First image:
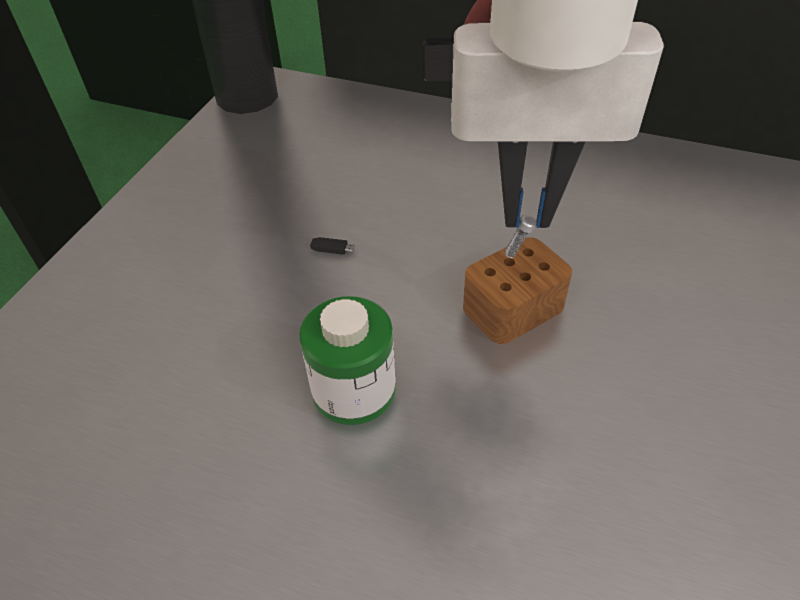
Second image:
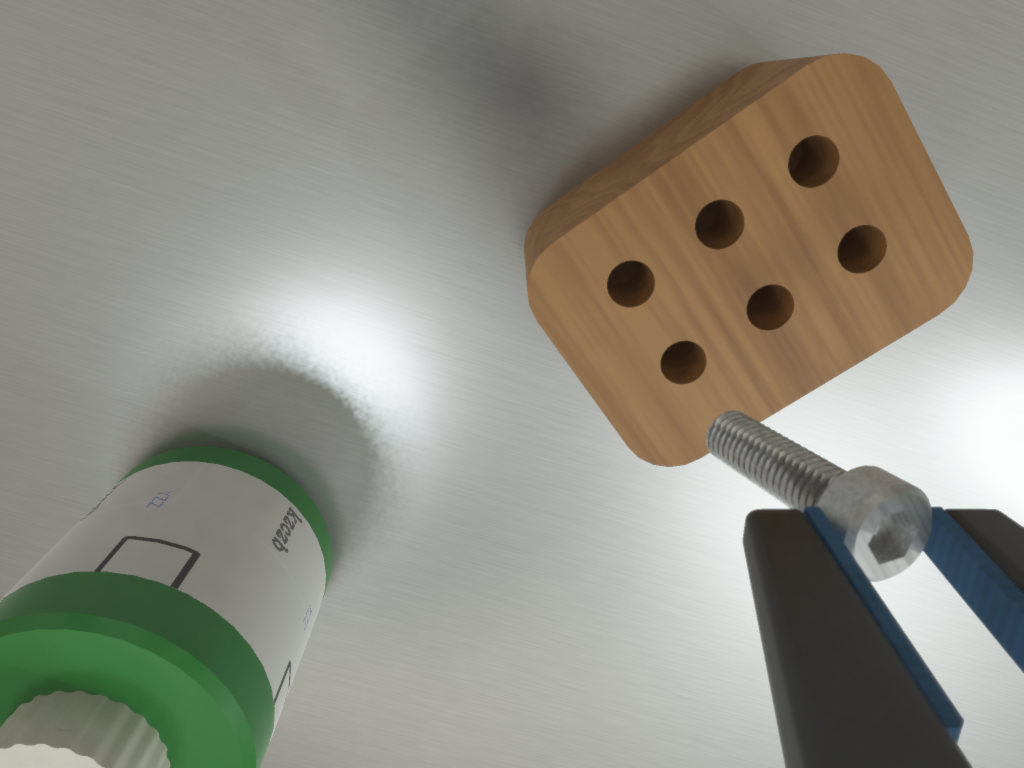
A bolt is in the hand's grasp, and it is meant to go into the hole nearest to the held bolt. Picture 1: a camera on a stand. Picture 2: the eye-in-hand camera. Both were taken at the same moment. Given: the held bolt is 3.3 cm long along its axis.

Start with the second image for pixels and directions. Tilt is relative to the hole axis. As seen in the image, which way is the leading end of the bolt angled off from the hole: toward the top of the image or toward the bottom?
bottom
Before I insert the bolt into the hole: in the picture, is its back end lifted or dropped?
Lifted
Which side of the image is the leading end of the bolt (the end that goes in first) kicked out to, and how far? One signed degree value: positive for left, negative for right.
19°
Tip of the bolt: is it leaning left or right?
Left.
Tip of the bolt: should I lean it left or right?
Right.
